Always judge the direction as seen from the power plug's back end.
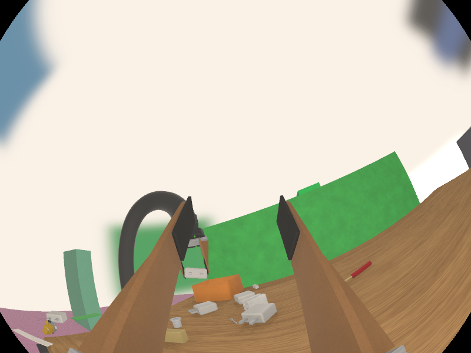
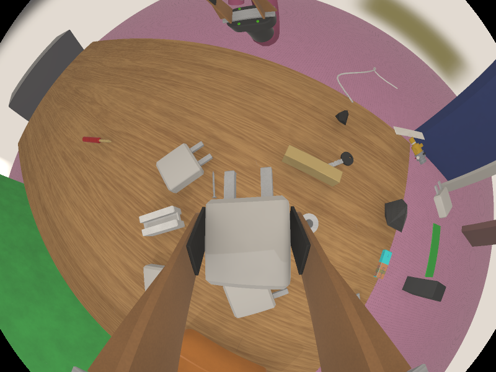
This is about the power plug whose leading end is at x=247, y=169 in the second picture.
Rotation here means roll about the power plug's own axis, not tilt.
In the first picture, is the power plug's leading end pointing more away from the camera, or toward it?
Toward
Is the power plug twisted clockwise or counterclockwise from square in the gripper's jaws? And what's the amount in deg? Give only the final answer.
Counterclockwise, 15 deg
